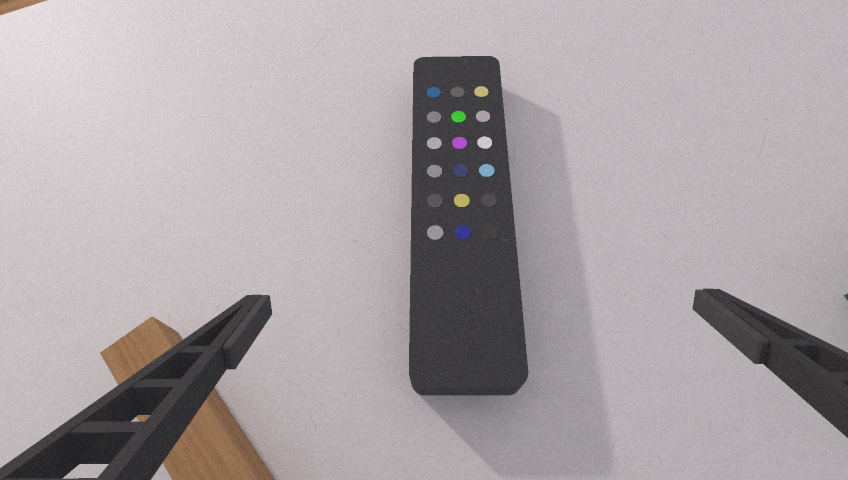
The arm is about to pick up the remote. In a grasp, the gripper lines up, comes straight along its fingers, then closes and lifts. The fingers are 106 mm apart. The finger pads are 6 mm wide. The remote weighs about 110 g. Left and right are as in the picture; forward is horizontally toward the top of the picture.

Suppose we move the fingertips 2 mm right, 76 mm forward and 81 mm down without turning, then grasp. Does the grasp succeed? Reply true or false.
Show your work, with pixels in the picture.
Open fingertips: (349, 207) and (576, 203)
Their height above the table: 8 mm
Way in: clear.
The fingers overlap it by 17 mm from their tips.
Width at the pads: 44 mm
Once gripped, the pads press on it head-on.
Weight: about 110 g
Center of mass: (460, 203)
The pads can hold that.
Answer: true

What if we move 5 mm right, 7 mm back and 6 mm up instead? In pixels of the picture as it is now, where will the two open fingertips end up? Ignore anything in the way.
(283, 323) and (735, 318)
